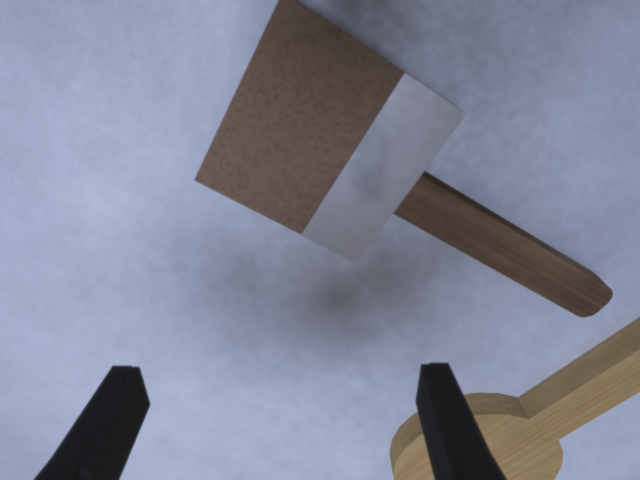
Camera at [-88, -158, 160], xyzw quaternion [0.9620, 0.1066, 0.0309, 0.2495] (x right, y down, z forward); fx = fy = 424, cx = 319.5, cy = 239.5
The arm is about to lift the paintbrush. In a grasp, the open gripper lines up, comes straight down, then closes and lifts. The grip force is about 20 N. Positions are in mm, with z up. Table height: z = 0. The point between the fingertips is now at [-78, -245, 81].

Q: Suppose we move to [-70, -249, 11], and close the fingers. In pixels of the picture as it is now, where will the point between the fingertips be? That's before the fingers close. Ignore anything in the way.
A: [311, 261]

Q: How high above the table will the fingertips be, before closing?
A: 11 mm

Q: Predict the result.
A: It slips out as the fingers close.
